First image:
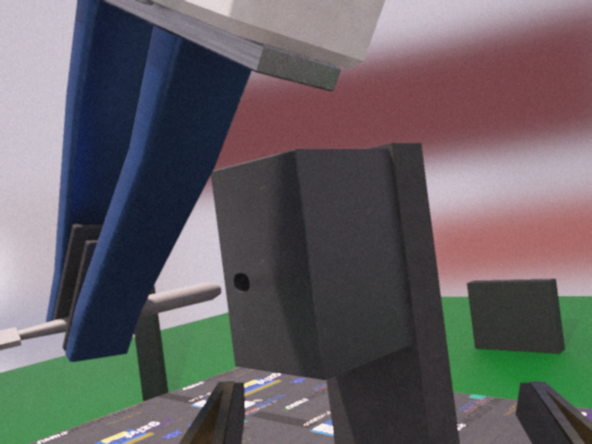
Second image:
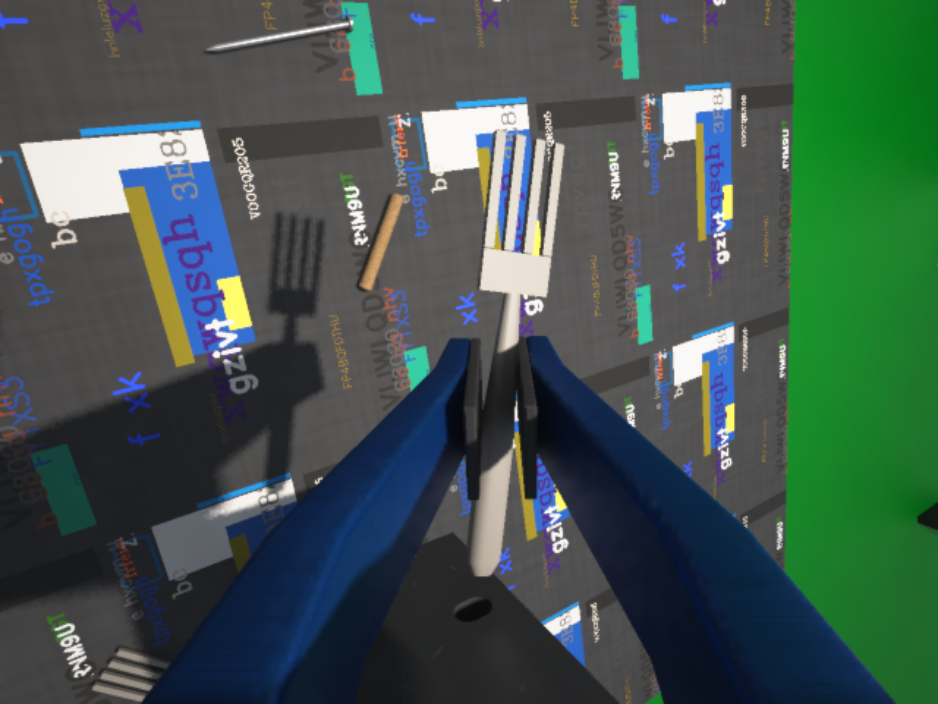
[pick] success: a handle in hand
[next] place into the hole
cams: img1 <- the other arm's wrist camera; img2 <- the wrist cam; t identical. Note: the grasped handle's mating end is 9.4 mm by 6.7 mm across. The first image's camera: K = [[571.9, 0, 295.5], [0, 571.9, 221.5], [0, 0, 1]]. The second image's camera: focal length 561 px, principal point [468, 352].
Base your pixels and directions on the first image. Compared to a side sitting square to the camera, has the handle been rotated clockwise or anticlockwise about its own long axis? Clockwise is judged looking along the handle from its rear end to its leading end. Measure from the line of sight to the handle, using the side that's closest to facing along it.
Clockwise

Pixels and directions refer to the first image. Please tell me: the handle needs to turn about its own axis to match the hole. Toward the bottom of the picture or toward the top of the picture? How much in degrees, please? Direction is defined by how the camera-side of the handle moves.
Up, 7°

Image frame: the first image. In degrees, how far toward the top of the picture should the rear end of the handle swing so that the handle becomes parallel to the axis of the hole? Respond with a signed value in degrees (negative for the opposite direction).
1

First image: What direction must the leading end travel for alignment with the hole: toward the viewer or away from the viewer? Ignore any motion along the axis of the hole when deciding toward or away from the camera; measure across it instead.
Toward

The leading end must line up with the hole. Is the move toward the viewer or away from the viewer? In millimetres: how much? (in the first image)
Toward, 4 mm

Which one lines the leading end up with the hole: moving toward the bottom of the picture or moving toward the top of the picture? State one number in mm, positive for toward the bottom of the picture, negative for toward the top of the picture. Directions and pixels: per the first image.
-1

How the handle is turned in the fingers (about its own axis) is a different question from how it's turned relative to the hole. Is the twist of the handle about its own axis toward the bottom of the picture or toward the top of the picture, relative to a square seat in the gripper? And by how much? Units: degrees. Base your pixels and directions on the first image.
Up, 25°

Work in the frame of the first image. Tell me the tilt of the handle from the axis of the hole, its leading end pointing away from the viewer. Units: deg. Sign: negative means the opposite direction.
-15

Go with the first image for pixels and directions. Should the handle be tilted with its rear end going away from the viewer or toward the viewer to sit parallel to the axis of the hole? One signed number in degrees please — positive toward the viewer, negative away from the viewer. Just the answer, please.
15
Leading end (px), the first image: [218, 289]
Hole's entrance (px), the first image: [241, 282]
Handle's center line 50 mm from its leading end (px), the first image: [89, 319]
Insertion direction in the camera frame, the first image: [0.72, -0.09, 0.69]
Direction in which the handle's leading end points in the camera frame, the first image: [0.86, -0.16, 0.49]
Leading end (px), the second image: [481, 572]
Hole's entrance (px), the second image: [473, 609]
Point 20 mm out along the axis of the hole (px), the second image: [465, 541]
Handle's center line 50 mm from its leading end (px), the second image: [502, 384]
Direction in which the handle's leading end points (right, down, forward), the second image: [-0.10, 0.99, 0.09]
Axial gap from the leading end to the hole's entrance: 9 mm
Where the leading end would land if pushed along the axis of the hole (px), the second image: [484, 600]
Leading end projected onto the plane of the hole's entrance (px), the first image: [235, 285]

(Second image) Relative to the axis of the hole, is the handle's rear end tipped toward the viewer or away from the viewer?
Away

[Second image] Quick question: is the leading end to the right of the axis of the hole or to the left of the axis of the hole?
Right

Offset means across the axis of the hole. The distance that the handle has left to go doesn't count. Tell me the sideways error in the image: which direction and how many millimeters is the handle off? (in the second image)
Right, 3 mm
